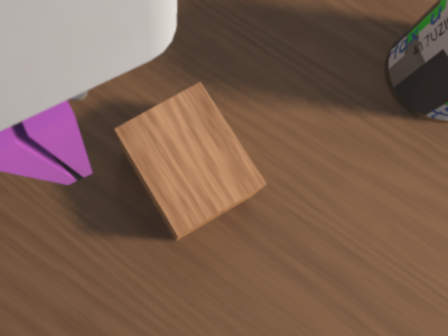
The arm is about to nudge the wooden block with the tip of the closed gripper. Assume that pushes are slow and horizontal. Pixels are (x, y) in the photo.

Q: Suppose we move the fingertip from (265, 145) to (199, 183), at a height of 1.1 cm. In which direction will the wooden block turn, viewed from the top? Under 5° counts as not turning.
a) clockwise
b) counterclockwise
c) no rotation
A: a
